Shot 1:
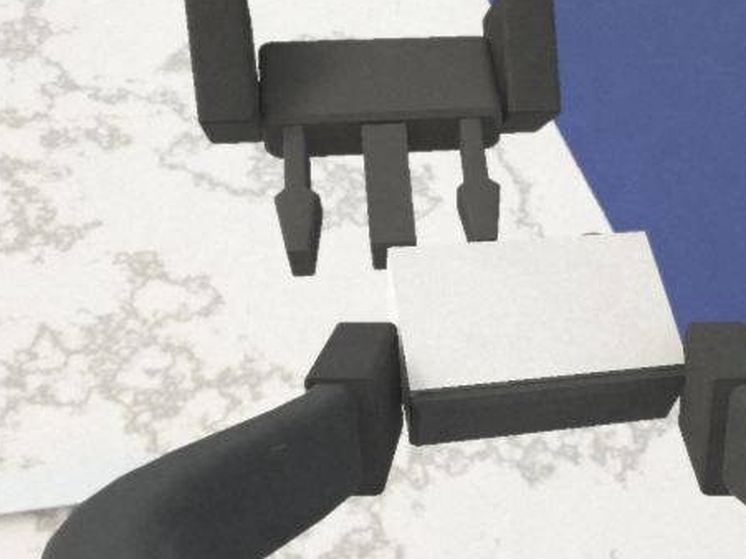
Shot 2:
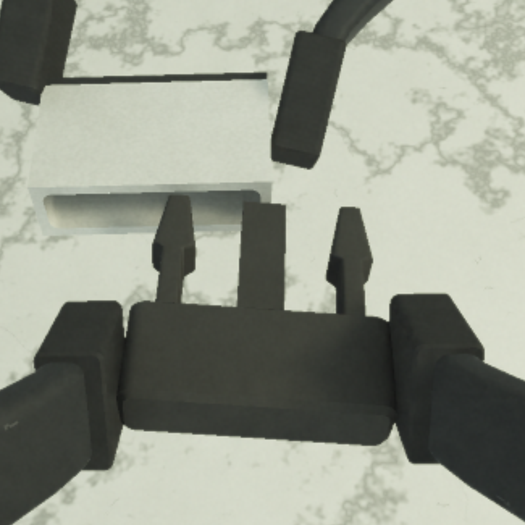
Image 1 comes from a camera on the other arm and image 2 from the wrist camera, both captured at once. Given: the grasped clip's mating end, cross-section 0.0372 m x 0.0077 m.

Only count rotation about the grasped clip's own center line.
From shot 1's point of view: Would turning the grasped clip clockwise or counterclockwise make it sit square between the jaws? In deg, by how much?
4° clockwise
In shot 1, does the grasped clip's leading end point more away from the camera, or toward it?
Toward
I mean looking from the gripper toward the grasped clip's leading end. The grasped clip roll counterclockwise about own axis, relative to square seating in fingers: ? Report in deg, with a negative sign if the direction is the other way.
-4
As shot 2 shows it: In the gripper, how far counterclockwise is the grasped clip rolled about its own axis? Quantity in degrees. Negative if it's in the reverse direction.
-4
